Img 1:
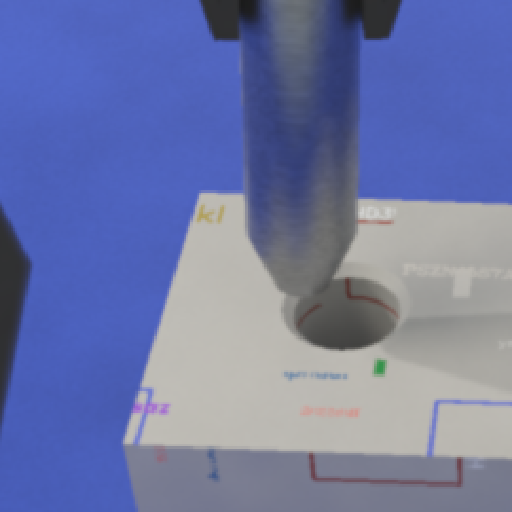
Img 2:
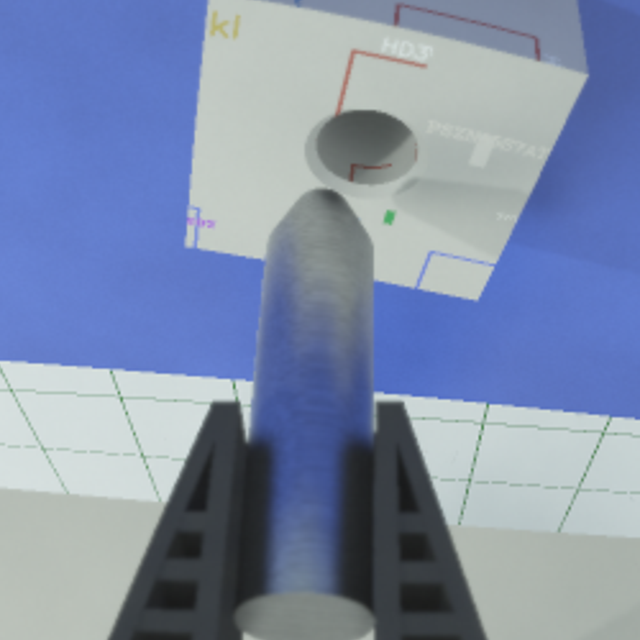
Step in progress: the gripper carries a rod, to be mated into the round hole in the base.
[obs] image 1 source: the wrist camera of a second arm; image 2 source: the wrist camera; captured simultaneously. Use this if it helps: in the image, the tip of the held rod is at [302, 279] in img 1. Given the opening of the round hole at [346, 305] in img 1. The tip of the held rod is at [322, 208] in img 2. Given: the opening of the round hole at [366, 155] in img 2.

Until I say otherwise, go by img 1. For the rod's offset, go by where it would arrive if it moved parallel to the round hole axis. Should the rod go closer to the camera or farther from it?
Farther
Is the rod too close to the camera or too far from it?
Too close
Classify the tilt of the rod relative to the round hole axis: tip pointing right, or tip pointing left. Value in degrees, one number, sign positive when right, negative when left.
-4.3
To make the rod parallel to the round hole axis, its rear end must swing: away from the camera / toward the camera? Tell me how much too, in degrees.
toward, 3.9°
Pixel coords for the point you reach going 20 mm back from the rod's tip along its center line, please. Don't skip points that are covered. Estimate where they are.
[301, 148]
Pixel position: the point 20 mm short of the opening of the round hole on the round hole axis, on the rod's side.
[336, 188]
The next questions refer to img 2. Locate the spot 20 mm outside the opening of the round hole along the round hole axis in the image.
[353, 264]
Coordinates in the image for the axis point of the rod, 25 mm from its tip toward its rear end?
[315, 352]
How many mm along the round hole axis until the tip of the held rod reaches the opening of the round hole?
7.8 mm
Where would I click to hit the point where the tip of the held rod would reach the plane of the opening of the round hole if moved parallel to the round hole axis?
[328, 168]
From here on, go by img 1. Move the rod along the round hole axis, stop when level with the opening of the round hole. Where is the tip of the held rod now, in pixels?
[307, 324]
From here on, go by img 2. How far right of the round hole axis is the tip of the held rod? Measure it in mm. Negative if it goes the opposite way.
-4.9
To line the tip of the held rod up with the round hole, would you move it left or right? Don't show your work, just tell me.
right
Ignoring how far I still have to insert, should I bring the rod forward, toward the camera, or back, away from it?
I should bring it forward.
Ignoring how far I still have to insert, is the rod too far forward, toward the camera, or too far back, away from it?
It's too far back.
